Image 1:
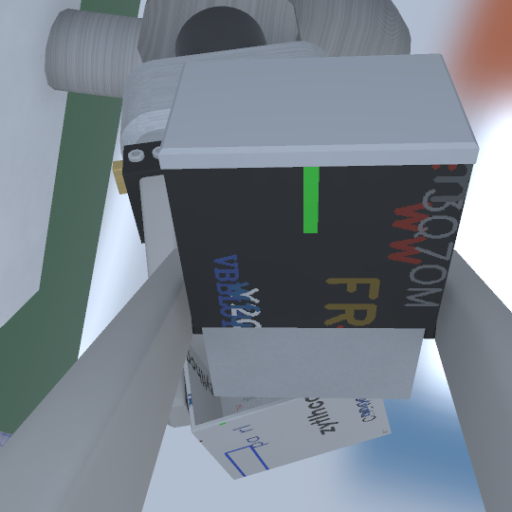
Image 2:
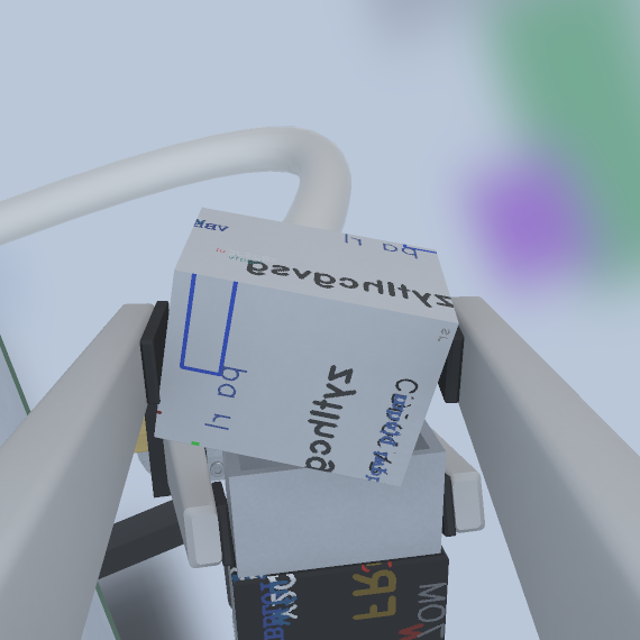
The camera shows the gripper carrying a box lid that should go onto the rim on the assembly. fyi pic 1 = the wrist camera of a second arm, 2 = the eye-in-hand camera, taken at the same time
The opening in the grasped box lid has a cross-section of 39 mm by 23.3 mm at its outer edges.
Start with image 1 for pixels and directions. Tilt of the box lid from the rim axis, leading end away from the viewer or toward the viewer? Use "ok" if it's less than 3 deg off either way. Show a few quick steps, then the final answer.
Leading end at (270, 352)
30 mm back along its center line: (298, 407)
If it were straight, that would be at (274, 422)
The difference has a component of 12.8 px away from the viewer
At about 3.47 px/mm, that's 12.8 / 3.47 = 3.7 mm
Its rear end leans asin(3.7 / 30) = 7° that way, so its leading end points toward the viewer
Answer: Toward
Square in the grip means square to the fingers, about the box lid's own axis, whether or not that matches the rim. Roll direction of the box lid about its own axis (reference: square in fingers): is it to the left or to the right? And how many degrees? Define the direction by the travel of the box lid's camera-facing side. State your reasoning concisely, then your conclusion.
Across its leading end, its midline runs from (184, 379) to (357, 325)
Square in the fingers, that would run from (184, 375) to (359, 329)
So it's rolled about 3° to the right
Answer: 3 deg right
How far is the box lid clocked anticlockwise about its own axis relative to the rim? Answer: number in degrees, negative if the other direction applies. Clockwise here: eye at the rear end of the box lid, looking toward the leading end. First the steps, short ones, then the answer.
Across its leading end, its midline runs from (184, 379) to (357, 325)
Matched to the rim, that would run from (184, 361) to (361, 342)
So it's rolled about 13° clockwise
Answer: -13
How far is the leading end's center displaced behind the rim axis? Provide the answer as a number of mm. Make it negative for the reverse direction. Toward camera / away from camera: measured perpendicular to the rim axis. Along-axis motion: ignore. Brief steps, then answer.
Image 1: leading end at (270, 352), rim at (309, 350)
Image 2: leading end at (280, 415), rim at (323, 428)
Let g be the gap along the axis, d the offset away from image 1's camera, and s the offset to the right in image 1
s ≈ -8.6 mm
In image 1 it looks 0.8 mm out along the axis: 0.59 g - 0.81 d - 0.04 s = 0.8
In image 2 it looks 2.3 mm out along the axis: 0.83 g - 0.54 d + 0.1 s = 2.3
Solving: g = 6.5 mm, d = 4.2 mm
Answer: 4.2
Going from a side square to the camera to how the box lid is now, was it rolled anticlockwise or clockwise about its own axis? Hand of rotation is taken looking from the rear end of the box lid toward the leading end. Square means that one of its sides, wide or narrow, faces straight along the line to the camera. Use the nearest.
Anticlockwise
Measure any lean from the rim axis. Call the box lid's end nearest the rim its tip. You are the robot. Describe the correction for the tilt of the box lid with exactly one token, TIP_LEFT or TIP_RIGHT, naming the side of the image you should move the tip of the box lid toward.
TIP_RIGHT
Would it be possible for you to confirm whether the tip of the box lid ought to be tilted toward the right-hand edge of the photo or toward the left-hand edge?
It ought to be tilted toward the right-hand edge.
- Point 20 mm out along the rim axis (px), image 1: (308, 401)
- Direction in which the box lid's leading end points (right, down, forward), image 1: [-0.27, -0.63, -0.73]
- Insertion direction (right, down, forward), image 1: [-0.06, -0.74, -0.67]
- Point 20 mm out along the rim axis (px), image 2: (320, 333)
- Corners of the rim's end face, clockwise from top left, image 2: (217, 408), (404, 387), (445, 451), (228, 477)
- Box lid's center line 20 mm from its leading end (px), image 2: (301, 321)
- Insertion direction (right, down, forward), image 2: [0.09, 0.92, 0.39]
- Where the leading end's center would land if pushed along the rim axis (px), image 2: (282, 446)
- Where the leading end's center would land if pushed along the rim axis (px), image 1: (269, 334)
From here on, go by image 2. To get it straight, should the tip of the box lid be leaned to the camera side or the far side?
Lean it 5° to the camera side.
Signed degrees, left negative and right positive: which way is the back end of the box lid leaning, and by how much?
+13°
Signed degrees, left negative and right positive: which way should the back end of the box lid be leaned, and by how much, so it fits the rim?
-13°
